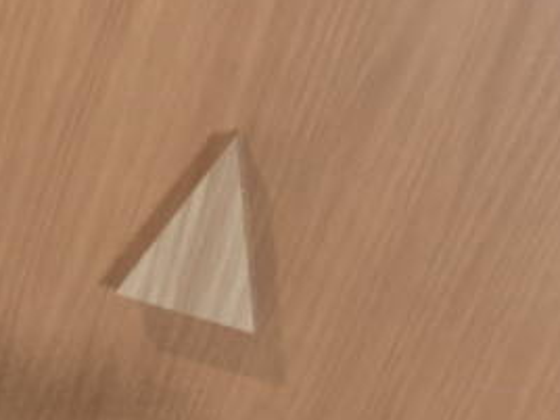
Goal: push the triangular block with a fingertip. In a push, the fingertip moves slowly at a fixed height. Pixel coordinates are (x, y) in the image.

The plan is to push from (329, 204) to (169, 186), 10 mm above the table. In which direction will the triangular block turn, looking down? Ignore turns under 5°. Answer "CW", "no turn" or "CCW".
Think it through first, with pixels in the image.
In the image, it goes mostly left.
The center of mass is at (205, 249).
The push's line passes above the center of mass.
Pushing left, above the center of mass, turns it counterclockwise.
Answer: CCW
